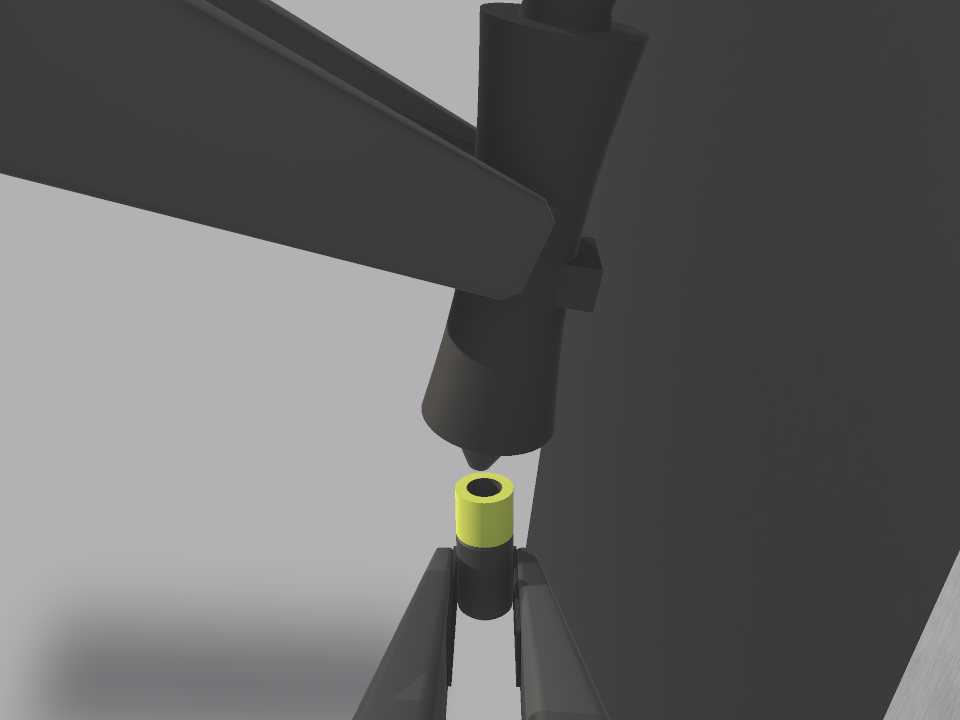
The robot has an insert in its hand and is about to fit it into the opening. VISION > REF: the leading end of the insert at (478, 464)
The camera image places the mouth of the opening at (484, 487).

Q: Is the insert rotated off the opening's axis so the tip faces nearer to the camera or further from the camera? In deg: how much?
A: 7 degrees further
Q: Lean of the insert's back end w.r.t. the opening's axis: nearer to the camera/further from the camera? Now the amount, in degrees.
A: 7 degrees nearer
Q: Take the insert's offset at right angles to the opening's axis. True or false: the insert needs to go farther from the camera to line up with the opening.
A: True
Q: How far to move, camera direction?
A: 27.8 mm away from the camera.
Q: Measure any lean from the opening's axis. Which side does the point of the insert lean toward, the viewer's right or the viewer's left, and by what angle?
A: The viewer's left, 9°
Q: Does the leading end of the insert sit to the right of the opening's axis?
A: no
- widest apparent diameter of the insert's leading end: 22 px
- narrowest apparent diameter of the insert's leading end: 13 px
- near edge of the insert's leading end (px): (478, 470)
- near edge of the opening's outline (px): (484, 496)
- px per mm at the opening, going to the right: 6.0
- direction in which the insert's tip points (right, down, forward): [-0.15, 0.86, 0.49]
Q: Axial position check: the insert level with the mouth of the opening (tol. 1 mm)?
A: no
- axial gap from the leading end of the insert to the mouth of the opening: 20.4 mm
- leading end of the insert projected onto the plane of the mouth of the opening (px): (480, 595)
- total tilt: 12 degrees
